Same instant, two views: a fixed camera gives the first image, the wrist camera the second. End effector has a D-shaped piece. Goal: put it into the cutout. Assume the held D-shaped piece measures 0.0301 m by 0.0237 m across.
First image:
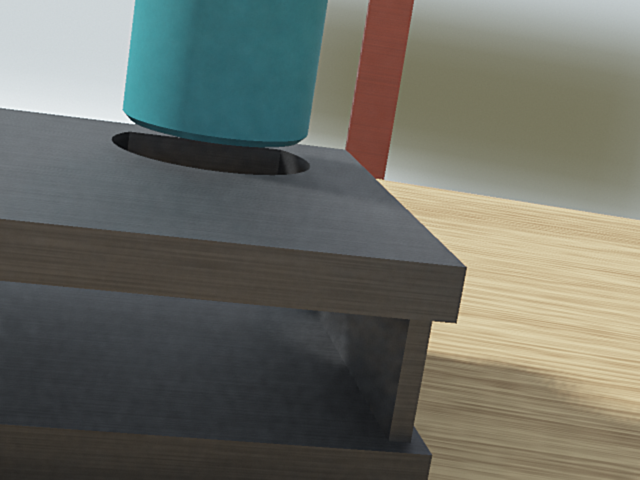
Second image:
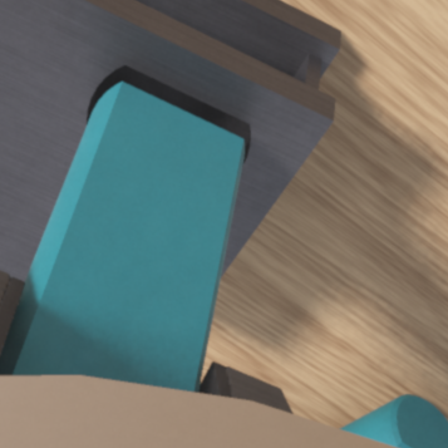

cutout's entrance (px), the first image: [211, 151]
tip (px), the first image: [214, 128]
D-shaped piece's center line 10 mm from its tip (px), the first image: [222, 67]
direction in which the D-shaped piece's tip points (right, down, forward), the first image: [-0.15, 0.96, 0.23]
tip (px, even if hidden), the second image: [166, 141]
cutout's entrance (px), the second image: [167, 133]
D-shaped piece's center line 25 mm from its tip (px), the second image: [141, 226]
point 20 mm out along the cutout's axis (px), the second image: [148, 198]
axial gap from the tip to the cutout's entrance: 4 mm
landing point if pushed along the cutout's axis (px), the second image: [169, 130]
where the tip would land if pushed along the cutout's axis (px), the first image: [211, 150]
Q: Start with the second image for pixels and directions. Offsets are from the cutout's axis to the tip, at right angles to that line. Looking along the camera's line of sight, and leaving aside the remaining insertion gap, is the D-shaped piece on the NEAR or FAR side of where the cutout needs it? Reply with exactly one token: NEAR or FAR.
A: NEAR
